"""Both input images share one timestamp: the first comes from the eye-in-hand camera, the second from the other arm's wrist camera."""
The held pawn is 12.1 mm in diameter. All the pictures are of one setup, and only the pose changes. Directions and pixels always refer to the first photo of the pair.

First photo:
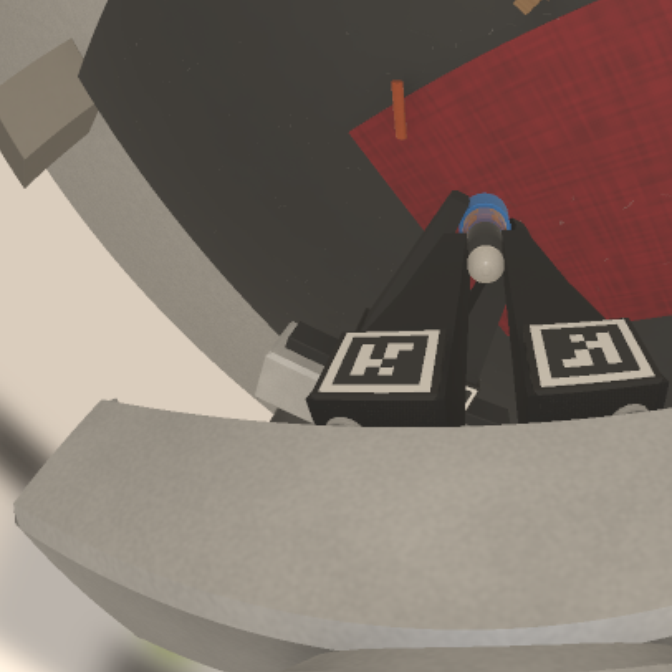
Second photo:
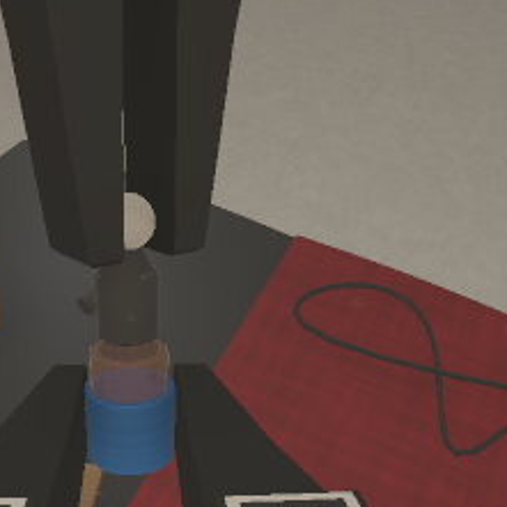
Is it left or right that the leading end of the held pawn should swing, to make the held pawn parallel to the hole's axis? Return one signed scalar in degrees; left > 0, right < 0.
0
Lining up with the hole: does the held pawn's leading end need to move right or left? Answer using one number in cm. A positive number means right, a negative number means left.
0.00

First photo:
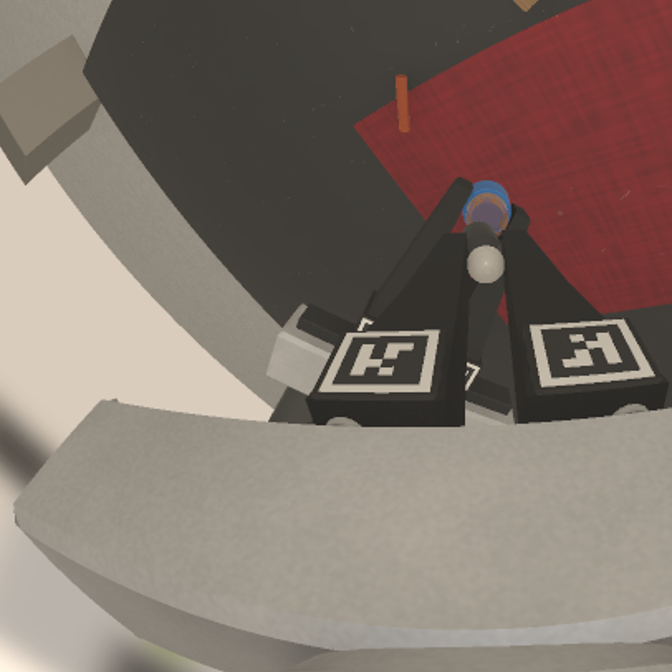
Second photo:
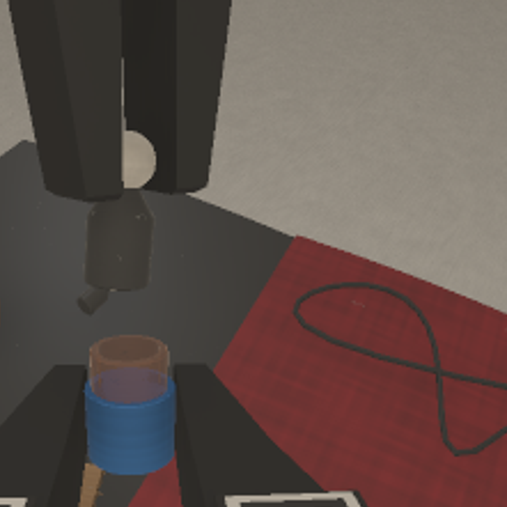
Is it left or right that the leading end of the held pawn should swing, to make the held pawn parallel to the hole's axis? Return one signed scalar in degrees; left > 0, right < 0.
-6
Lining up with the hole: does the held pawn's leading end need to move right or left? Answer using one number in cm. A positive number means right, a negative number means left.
+0.32
